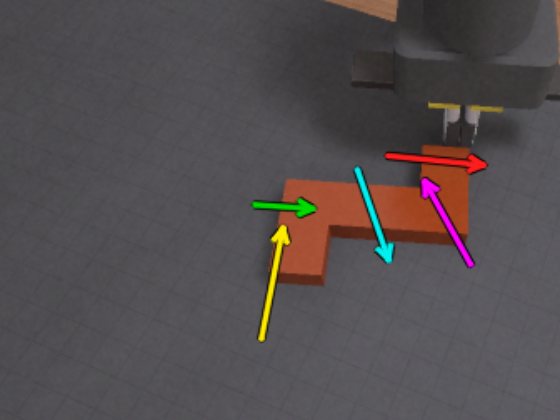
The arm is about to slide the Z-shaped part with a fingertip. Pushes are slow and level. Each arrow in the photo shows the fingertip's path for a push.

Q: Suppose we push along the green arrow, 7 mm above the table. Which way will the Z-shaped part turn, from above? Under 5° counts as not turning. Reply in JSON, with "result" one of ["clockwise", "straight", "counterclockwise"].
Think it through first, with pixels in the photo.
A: The push goes from [254, 204] to [312, 208].
In the photo, it goes mostly right.
The center of mass is at [375, 212].
The push's line passes through the center of mass.
Pushing right, through the center of mass, slides it with almost no turn.
Answer: {"result": "straight"}
